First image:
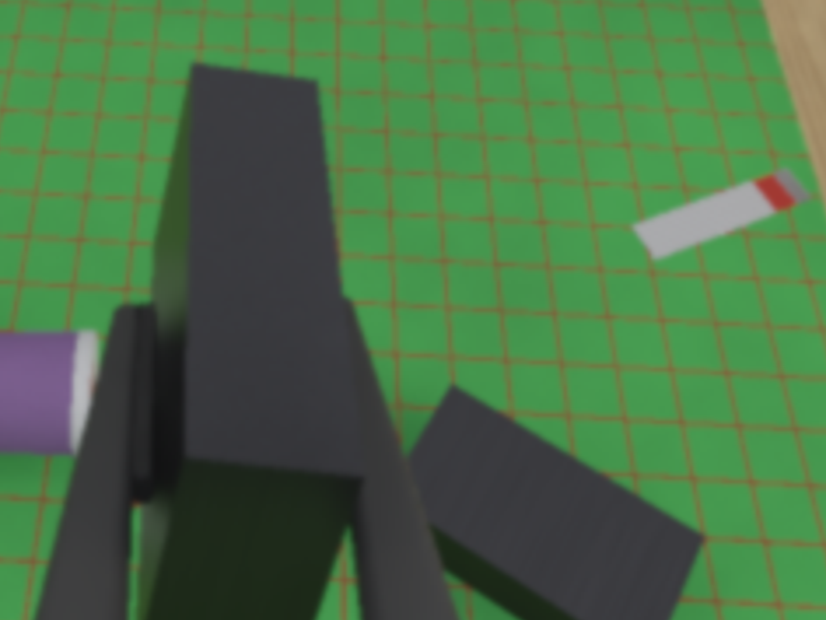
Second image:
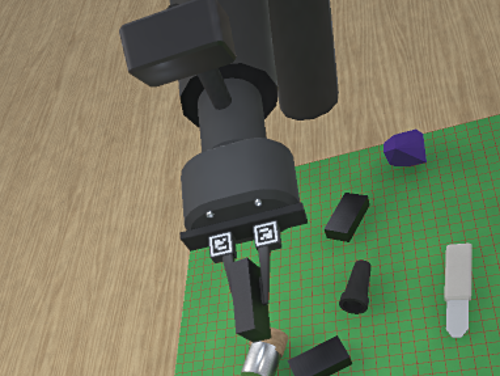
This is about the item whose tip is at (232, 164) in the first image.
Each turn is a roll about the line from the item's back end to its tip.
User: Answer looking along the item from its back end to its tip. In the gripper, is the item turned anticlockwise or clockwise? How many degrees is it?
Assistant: 12.0° clockwise
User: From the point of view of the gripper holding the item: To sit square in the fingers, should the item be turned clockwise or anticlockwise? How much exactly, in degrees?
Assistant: 12.0° anticlockwise
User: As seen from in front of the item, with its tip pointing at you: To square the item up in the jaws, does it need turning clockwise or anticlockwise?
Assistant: Clockwise
